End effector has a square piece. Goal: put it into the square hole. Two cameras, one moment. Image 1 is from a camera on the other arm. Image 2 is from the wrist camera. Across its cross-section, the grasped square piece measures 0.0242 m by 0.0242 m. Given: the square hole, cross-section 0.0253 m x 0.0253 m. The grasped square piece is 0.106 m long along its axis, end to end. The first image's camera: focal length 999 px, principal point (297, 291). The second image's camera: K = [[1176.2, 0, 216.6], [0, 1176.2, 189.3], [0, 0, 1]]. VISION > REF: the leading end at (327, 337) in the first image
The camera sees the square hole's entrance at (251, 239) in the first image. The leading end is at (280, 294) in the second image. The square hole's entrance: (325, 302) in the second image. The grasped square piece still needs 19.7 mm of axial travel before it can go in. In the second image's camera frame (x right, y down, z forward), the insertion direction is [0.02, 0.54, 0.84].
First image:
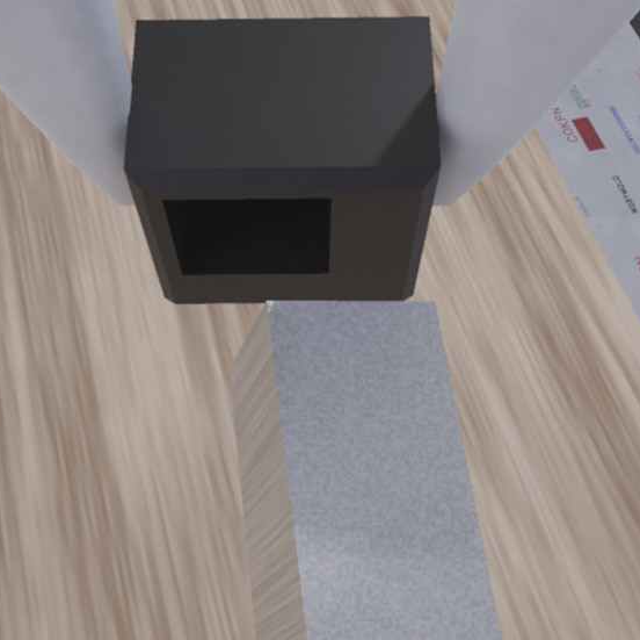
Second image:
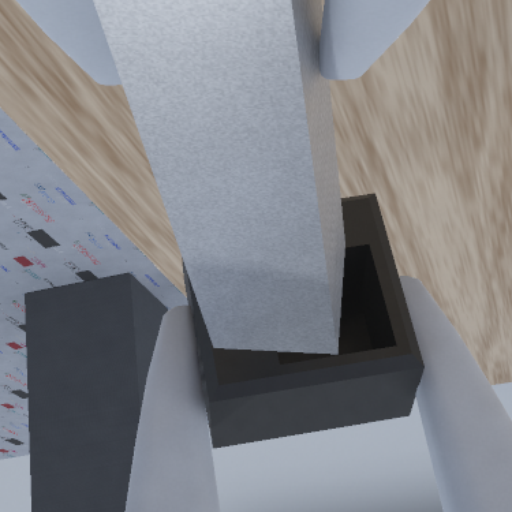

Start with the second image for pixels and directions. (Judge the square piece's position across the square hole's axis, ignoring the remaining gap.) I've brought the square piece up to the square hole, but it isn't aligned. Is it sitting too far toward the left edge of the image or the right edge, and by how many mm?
The left edge, 9.5 mm
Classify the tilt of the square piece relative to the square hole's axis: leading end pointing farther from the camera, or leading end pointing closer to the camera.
farther
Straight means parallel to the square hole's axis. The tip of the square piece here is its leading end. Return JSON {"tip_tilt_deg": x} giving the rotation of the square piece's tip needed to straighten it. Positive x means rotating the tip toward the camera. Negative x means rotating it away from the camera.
{"tip_tilt_deg": 1.5}
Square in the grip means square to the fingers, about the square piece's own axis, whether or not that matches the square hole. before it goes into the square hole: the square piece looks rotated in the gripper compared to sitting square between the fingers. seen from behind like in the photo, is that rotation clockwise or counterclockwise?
clockwise
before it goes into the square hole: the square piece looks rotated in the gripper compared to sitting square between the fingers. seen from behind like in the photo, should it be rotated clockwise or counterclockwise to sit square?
counterclockwise
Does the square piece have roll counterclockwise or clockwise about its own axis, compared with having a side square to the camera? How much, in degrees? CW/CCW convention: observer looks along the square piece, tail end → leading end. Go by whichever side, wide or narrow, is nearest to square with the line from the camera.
15.7° clockwise
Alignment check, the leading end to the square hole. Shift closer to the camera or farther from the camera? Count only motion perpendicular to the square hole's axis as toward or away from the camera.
farther
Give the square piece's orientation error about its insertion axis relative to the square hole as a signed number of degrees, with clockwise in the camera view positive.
16.2°
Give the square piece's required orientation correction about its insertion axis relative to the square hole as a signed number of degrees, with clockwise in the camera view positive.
-16.2°
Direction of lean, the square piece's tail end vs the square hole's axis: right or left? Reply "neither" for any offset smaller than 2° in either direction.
left
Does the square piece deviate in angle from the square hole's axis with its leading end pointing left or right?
right
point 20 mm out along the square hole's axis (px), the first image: (249, 355)
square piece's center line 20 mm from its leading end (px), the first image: (346, 470)
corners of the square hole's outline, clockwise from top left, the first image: (161, 199), (331, 197), (329, 273), (182, 275)
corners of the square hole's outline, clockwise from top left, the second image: (258, 261), (369, 243), (397, 345), (279, 364)
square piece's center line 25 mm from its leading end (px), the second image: (267, 233)
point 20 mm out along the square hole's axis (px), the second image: (331, 257)
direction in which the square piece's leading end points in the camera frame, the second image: [0.14, 0.52, 0.84]
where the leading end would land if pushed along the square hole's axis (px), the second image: (278, 337)
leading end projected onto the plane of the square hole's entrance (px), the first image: (325, 218)
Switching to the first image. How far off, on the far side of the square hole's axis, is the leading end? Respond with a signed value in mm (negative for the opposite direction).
-6.7
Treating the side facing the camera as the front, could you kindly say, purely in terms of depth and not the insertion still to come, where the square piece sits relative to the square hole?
In front of it
